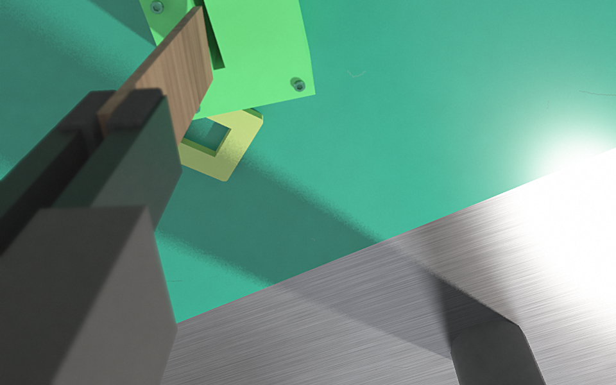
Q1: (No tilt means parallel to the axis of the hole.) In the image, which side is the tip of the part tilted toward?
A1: Right
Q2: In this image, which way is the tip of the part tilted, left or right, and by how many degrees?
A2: Right, 7.4 degrees
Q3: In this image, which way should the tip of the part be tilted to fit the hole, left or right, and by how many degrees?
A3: Left, 7.4 degrees
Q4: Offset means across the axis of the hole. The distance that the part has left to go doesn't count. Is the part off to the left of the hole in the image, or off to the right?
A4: It's off to the left.
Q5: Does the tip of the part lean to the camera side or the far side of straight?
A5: It leans to the far side, by 5.9°.
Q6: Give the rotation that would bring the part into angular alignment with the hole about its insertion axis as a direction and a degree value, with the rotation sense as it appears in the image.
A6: anticlockwise 7.5 deg
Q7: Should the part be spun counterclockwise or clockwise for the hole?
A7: Counterclockwise
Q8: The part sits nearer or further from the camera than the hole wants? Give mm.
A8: Further, 1.6 mm.
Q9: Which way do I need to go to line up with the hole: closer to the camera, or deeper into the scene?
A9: Closer to the camera.
